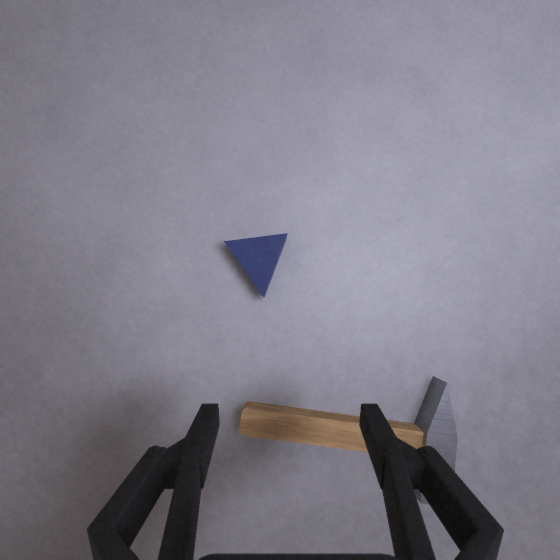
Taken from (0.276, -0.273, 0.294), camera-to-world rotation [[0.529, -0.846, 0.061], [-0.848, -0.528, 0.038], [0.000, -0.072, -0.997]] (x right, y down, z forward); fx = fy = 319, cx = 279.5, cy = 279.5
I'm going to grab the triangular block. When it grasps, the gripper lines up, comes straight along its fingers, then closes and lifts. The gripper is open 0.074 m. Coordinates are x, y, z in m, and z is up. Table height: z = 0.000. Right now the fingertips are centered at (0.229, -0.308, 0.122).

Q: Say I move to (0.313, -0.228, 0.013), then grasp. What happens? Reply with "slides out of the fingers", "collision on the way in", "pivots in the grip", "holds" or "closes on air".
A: holds

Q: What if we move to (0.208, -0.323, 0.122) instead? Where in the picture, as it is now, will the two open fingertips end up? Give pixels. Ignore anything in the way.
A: (220, 465) and (362, 465)

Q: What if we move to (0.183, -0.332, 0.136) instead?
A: (204, 537) and (361, 538)

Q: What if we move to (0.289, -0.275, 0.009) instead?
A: (248, 292) and (331, 292)

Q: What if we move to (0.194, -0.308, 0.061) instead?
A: (208, 427) and (313, 428)

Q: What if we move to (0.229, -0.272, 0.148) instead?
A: (140, 391) and (305, 391)

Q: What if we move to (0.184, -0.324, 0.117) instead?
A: (199, 500) and (338, 500)

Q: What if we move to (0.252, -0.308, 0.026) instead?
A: (256, 349) and (345, 349)

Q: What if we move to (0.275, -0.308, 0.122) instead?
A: (266, 338) and (405, 338)
